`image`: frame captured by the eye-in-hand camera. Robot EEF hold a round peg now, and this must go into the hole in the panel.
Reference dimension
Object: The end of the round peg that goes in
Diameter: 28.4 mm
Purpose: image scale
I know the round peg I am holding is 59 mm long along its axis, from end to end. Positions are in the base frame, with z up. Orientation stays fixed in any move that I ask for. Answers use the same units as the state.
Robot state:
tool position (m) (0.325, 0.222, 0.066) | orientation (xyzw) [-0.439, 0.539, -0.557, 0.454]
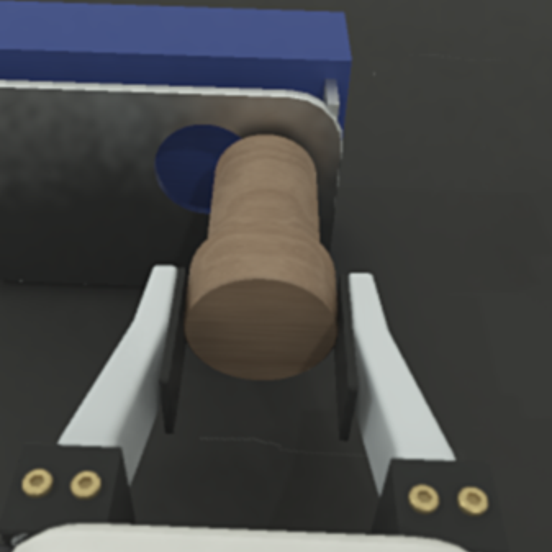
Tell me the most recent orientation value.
[-0.439, 0.539, -0.557, 0.454]
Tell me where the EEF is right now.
(0.325, 0.222, 0.066)
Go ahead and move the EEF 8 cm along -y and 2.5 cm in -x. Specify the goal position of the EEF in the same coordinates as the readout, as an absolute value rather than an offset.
(0.300, 0.142, 0.066)
